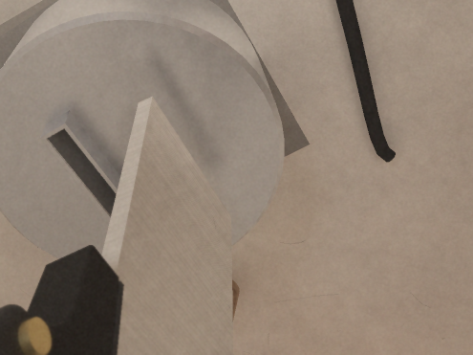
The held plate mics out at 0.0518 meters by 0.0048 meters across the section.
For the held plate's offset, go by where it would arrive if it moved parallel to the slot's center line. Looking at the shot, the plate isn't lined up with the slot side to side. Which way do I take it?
Left
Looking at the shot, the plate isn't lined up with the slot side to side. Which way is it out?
Right
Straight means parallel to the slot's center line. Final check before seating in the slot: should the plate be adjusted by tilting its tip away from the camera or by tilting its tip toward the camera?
It should be adjusted by tilting its tip 6° away from the camera.
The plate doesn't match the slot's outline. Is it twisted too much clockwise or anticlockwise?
clockwise
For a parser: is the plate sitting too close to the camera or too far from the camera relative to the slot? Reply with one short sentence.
It is too close to the camera.
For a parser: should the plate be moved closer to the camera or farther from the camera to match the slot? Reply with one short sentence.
It should be moved farther from the camera.
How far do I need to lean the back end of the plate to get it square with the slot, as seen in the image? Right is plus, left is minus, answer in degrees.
4°
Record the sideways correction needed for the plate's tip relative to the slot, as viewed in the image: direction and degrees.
Left, 4°
